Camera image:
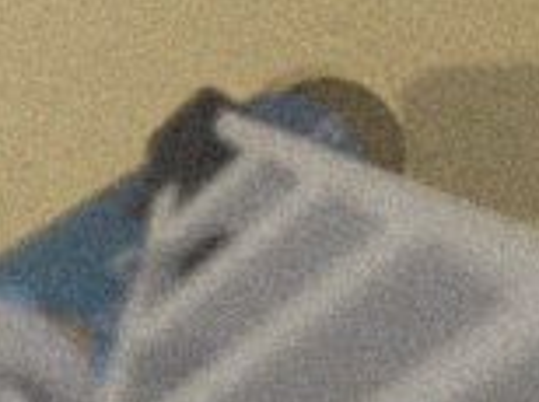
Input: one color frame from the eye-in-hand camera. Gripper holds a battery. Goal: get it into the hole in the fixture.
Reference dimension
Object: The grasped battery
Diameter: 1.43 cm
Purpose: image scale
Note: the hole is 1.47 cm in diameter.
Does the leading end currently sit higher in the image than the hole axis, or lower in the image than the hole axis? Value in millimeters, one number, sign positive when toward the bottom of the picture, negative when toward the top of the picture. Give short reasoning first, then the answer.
Leading end at (284, 170), hole at (325, 157)
Gap along the axis ≈ 9.3 mm
Pushed straight in, it lands at (312, 146)
Its miss has a component of 9.2 px toward the top of the picture
Scale that way ≈ 10.26 px/mm
Offset = 9.2 / 10.26 = 0.9 mm
So: -0.9

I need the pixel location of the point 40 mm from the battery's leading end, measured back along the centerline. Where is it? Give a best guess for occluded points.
(84, 342)

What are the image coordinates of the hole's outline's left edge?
(250, 148)

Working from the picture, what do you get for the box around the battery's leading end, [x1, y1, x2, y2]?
[207, 90, 364, 248]

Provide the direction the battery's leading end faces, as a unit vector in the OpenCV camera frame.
[0.42, -0.24, 0.88]

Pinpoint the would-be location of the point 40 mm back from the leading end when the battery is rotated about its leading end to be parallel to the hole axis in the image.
(84, 339)

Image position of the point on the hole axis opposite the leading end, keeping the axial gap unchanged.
(297, 182)
